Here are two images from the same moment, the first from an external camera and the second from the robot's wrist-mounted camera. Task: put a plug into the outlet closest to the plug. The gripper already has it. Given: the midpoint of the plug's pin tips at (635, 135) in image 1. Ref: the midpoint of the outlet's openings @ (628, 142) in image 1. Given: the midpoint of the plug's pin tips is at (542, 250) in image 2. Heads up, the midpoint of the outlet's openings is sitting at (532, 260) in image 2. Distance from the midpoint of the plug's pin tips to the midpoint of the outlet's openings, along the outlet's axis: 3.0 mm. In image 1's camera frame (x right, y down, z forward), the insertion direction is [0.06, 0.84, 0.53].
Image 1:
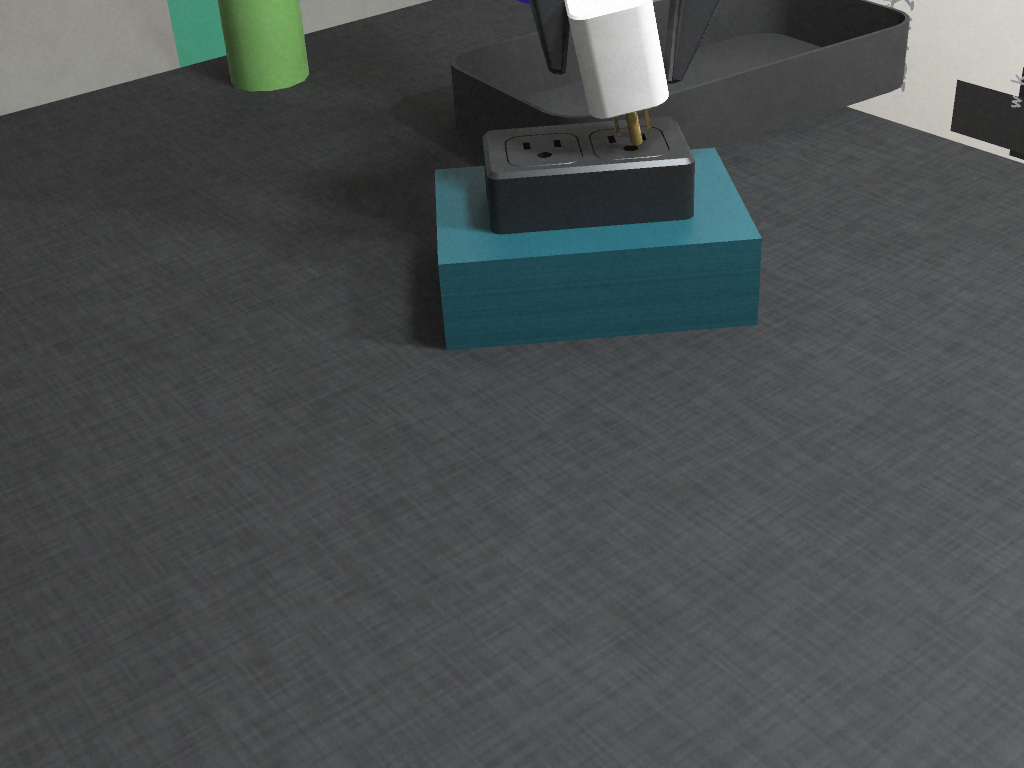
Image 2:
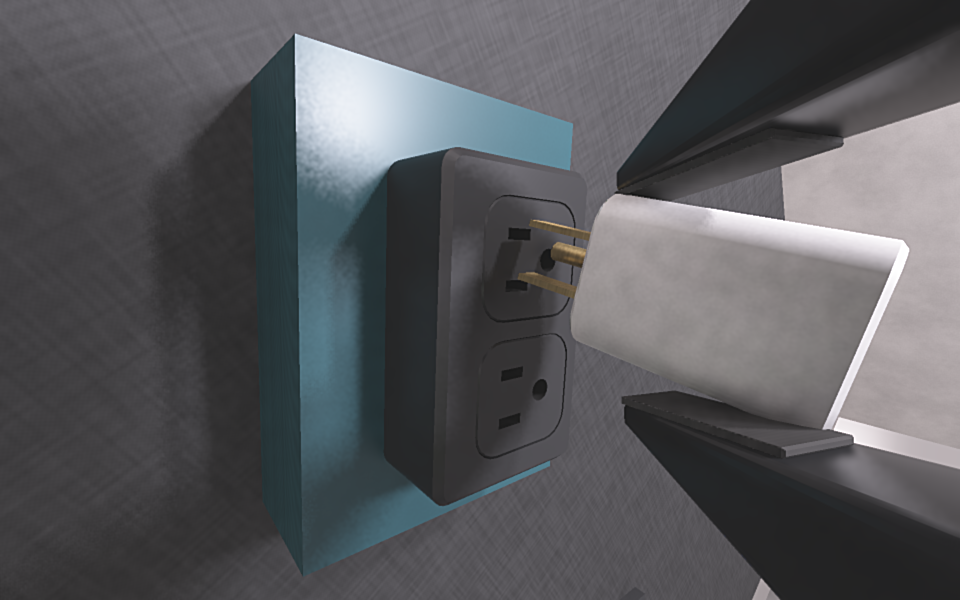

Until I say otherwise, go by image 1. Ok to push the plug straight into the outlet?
No. Tilt the plug's back end 9° to the right and 10° further from the camera, pivoting on its tip. Move the plug 2.6 mm to the left. Then guide it straight in.
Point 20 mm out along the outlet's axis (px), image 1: (628, 96)
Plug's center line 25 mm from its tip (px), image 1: (624, 82)
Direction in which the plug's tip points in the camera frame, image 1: [0.23, 0.72, 0.65]
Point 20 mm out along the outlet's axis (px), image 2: (599, 265)
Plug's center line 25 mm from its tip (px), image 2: (637, 277)
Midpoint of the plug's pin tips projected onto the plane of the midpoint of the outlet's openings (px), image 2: (533, 249)
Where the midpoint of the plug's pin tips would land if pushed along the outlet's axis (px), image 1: (635, 142)
